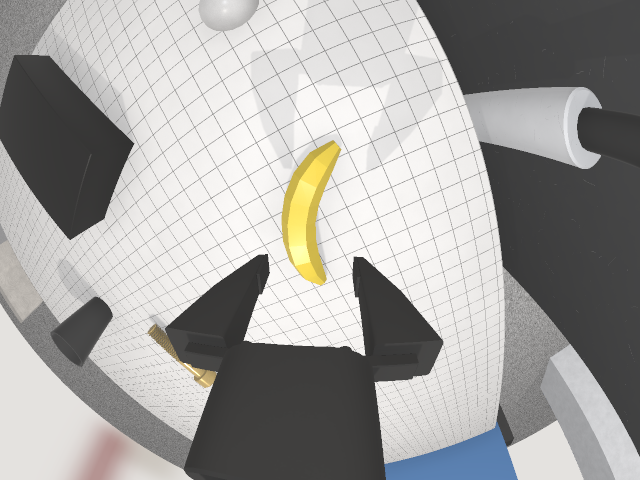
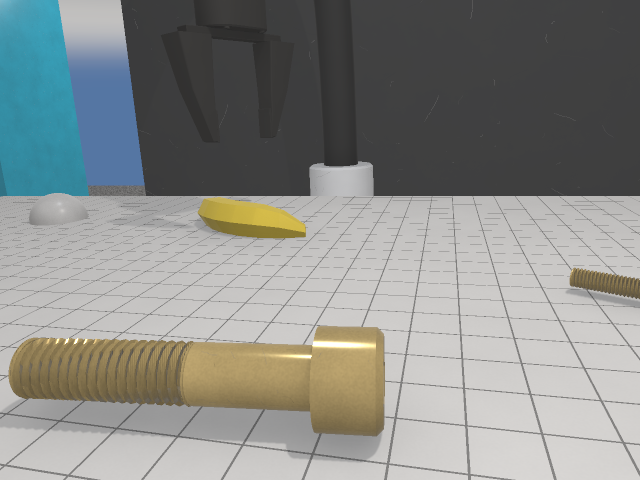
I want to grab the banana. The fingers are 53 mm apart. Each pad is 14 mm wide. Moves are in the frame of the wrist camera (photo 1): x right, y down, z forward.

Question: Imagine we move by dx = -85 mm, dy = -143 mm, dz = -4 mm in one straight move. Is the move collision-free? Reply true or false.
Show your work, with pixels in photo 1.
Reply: Path of the gripper's tip: (310, 264) to (201, 74)
Height above the table: 74 mm to 20 mm
Nothing is in the way.
Answer: true

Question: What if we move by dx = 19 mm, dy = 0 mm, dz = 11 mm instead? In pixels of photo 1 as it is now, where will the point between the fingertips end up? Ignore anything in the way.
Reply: (338, 263)

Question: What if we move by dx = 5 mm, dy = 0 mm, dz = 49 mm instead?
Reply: (318, 259)

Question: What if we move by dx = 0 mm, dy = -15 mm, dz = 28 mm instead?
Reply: (311, 240)

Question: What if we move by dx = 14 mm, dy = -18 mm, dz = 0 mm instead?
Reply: (332, 235)
